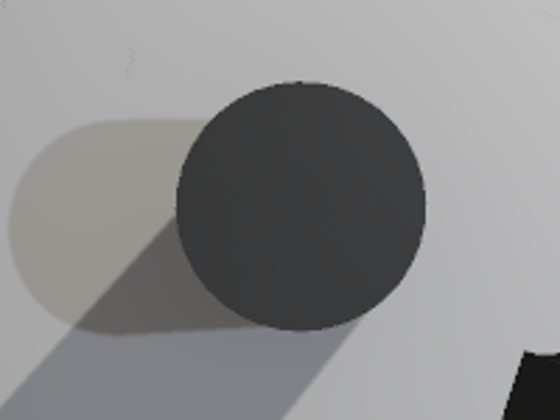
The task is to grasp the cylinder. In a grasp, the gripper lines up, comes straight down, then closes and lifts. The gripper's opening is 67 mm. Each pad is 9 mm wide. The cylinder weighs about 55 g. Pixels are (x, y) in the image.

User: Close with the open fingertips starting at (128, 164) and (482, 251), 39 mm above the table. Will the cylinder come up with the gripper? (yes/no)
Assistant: no
